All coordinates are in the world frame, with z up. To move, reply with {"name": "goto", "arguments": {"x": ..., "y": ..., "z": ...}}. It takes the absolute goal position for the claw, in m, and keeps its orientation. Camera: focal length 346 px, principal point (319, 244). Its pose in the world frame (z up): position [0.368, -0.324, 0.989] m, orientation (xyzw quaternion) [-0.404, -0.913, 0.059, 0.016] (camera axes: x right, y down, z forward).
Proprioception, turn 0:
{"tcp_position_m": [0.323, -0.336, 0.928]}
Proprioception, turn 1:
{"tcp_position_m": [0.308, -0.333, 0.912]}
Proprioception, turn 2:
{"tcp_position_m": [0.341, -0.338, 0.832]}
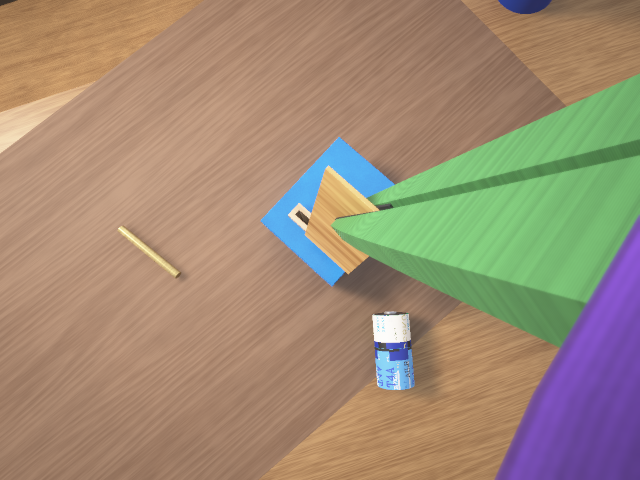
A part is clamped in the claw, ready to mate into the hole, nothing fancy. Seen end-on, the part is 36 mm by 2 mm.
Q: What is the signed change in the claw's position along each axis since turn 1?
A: [0.033, -0.005, -0.080]
